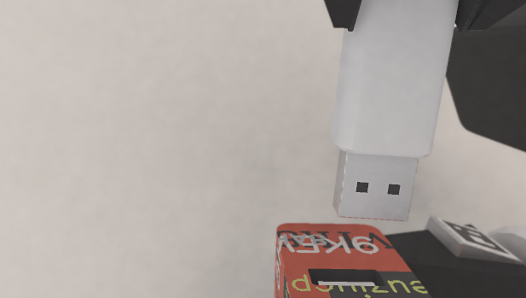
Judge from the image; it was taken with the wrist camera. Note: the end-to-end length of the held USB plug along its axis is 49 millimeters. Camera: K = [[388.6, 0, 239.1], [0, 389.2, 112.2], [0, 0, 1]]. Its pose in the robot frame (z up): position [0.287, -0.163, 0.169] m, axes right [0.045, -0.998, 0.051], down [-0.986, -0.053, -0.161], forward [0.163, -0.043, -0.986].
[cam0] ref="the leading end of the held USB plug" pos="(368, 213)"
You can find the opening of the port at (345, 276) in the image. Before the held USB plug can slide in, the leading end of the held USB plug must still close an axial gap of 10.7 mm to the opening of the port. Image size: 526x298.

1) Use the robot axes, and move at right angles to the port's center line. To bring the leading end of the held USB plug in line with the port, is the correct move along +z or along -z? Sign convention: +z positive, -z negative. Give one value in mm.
+2.0
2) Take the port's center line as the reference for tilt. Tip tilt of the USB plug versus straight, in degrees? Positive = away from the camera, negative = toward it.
+2°
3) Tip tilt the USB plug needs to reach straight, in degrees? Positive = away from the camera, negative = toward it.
-2°
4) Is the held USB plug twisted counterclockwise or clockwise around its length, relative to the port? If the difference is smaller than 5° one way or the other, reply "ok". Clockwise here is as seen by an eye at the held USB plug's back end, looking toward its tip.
ok
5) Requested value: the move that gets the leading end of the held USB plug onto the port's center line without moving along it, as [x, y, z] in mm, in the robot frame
[-0.9, 4.1, 2.0]
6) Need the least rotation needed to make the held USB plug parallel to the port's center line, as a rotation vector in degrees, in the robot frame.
[-1, 3, 3]
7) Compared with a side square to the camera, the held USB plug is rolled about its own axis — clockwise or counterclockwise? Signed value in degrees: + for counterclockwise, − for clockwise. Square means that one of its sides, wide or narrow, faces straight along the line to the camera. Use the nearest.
+21
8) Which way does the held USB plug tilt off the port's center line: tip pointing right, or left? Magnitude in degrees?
4° left
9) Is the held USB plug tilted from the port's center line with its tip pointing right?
No
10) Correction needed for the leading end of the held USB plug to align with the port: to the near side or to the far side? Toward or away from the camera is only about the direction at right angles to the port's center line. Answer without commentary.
Near side
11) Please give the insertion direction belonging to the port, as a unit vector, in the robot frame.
[-0.95, -0.04, -0.32]
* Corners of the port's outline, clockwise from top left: (307, 268), (376, 269), (386, 286), (312, 284)
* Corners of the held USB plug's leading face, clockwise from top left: (331, 205), (397, 210), (408, 222), (338, 217)
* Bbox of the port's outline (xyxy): [307, 268, 386, 286]
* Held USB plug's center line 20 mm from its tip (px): (385, 101)
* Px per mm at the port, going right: 6.1
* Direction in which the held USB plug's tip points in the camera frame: [-0.07, 0.98, 0.21]
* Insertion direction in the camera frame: [-0.02, 0.99, 0.16]
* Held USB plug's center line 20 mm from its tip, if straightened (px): (377, 100)
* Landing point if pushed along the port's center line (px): (364, 269)
